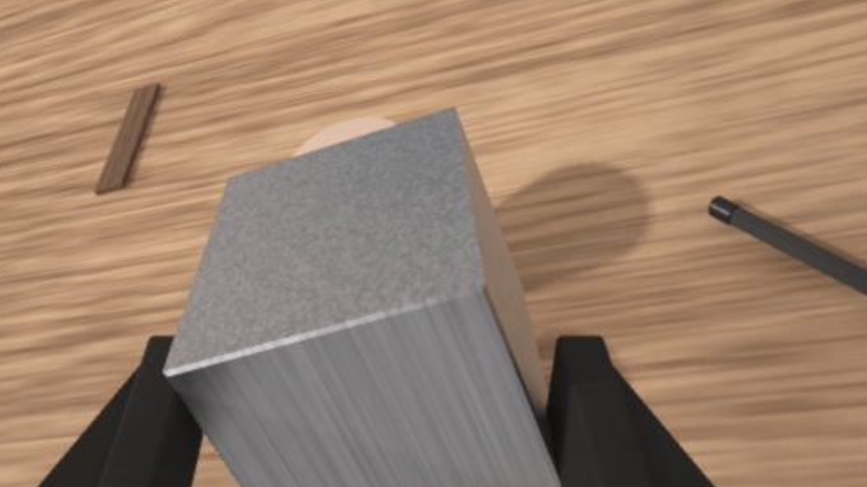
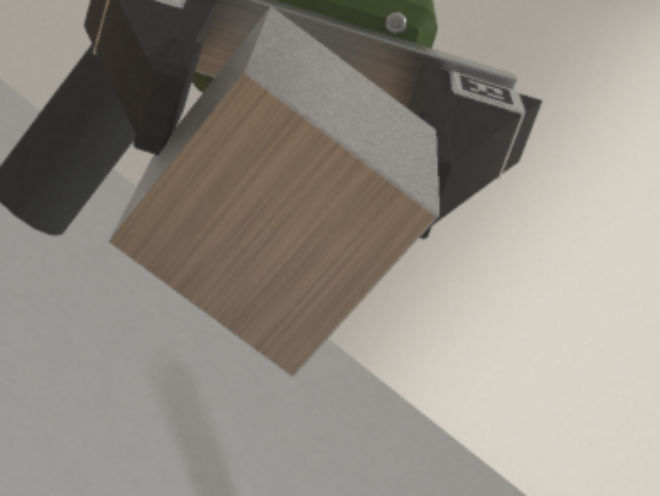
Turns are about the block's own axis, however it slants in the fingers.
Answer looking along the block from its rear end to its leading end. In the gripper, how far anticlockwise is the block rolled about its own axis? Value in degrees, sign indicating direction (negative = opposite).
20
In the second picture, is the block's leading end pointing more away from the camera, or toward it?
Toward
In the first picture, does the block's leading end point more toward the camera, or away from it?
Away
